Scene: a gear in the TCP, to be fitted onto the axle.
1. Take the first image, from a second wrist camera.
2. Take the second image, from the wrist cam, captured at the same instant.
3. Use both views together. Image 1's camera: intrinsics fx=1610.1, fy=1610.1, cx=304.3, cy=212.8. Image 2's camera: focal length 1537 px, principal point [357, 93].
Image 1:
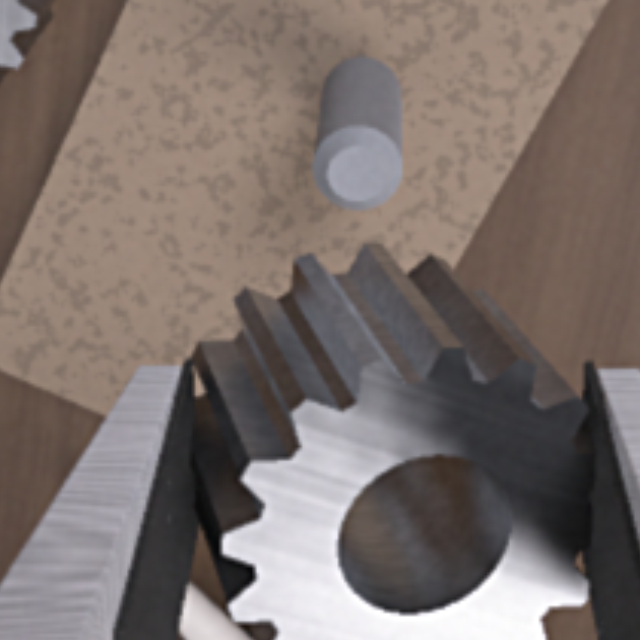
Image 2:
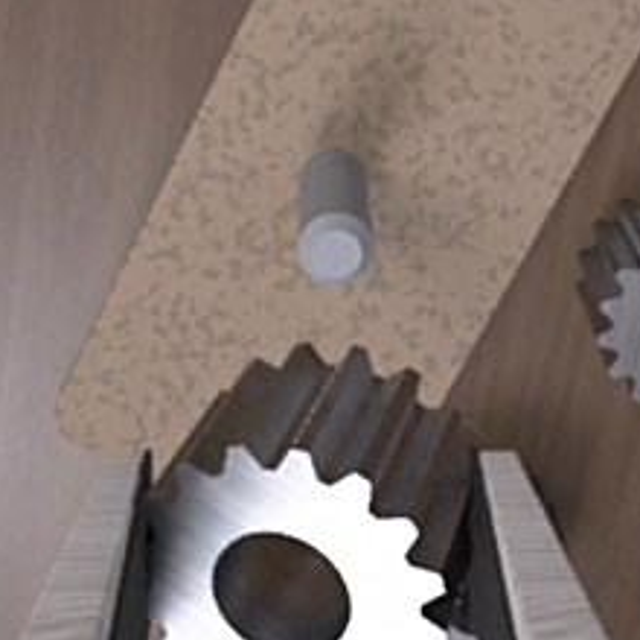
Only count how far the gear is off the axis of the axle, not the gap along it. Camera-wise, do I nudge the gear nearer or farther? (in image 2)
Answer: nearer

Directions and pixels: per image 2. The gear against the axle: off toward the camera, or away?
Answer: away

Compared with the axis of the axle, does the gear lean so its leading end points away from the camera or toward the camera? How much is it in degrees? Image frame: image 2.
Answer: Toward, 1°

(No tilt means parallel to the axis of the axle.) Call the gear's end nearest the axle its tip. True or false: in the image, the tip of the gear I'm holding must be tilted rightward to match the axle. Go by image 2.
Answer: False

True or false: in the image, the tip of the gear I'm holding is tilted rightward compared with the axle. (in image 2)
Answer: True

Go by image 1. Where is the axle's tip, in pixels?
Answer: [357, 174]

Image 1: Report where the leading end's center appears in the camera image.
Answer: [351, 410]

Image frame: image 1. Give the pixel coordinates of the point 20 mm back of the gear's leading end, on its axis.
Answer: [418, 523]

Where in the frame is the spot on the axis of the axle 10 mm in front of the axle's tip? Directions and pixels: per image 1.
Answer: [355, 203]

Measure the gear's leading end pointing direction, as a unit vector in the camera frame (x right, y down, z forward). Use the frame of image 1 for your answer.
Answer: [-0.24, -0.34, 0.91]

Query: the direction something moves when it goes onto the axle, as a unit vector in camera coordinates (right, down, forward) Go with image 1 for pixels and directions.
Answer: [0.05, -0.38, 0.92]

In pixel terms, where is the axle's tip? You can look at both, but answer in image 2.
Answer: [336, 254]

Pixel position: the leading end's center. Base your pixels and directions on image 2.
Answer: [341, 476]

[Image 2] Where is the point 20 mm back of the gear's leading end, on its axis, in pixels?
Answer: [287, 584]

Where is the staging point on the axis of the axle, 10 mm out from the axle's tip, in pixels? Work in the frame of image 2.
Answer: [337, 281]

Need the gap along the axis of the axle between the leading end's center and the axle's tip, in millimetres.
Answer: 61.9 mm

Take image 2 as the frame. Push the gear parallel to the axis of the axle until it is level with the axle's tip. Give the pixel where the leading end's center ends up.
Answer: [332, 259]

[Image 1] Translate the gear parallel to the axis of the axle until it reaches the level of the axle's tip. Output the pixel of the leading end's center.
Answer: [362, 168]

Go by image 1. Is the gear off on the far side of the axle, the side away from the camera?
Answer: No
